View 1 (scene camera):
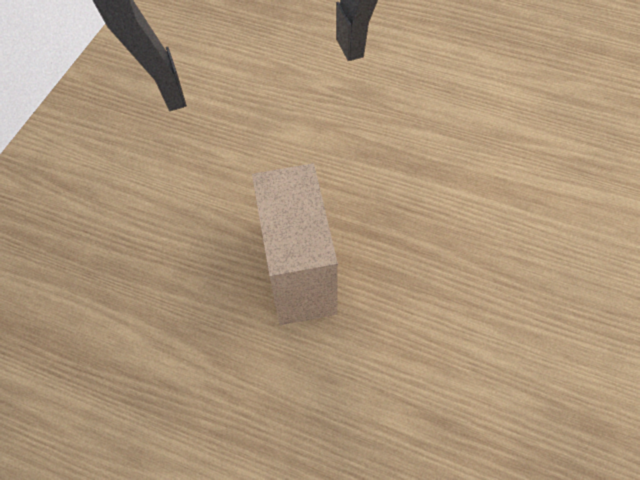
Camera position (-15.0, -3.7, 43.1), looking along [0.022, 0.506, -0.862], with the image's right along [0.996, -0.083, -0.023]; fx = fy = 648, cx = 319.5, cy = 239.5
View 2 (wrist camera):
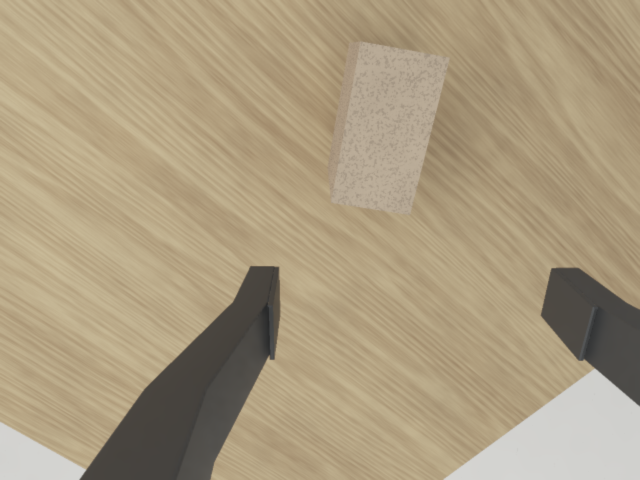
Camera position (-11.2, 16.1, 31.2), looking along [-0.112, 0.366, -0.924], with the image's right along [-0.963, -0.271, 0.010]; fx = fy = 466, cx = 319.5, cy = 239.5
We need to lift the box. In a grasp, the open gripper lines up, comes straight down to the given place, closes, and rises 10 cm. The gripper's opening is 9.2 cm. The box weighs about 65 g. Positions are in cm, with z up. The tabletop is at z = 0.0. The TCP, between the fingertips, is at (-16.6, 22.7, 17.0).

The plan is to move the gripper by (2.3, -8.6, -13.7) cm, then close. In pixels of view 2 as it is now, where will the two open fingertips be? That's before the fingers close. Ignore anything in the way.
(294, 23) and (463, 26)

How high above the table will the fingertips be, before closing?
3.2 cm

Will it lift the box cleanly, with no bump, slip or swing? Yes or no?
No

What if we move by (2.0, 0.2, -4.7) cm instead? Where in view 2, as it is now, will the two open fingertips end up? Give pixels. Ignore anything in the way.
(241, 231) and (452, 232)

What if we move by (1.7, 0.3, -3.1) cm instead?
(242, 250) and (468, 251)

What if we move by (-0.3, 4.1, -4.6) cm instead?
(271, 318) and (466, 319)

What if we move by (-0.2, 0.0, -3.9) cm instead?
(290, 246) and (506, 247)

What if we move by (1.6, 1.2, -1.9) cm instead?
(235, 284) and (471, 285)

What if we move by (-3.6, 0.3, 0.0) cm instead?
(376, 320) and (633, 321)

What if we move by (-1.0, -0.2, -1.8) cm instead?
(310, 270) and (549, 271)

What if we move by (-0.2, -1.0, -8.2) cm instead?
(300, 195) and (483, 197)
